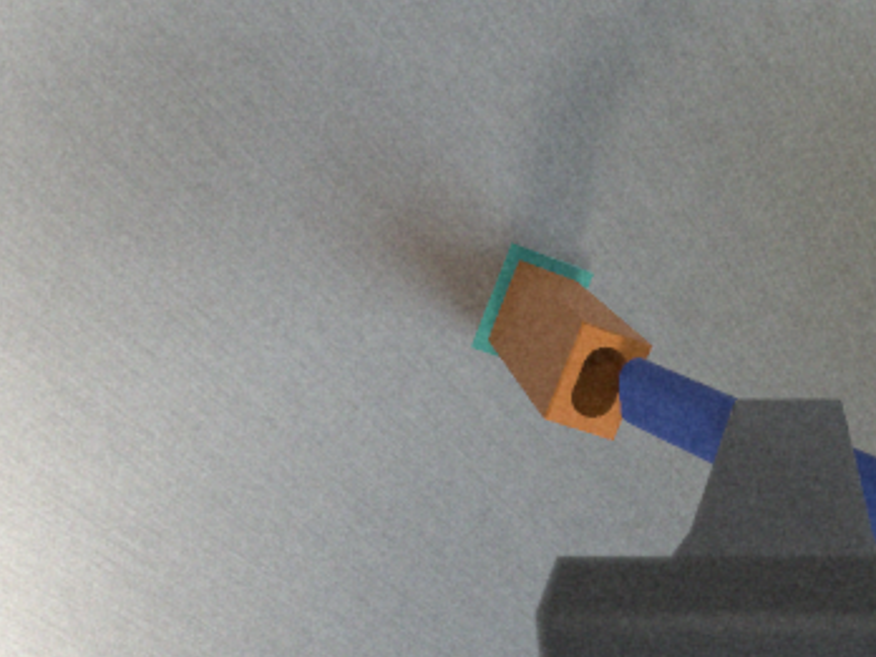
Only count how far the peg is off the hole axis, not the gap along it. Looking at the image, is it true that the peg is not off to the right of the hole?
No

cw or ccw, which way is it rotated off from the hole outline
ccw

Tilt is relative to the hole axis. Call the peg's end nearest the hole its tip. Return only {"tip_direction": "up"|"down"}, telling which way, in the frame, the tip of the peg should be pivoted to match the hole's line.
{"tip_direction": "down"}

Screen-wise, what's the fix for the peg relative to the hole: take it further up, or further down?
Take it further up on the screen.

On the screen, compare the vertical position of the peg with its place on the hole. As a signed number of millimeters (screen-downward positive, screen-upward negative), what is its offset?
+1 mm

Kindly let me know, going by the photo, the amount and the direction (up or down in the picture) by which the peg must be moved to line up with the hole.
Up, 1 mm

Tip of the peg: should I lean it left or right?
Right.

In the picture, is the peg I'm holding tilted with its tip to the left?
Yes
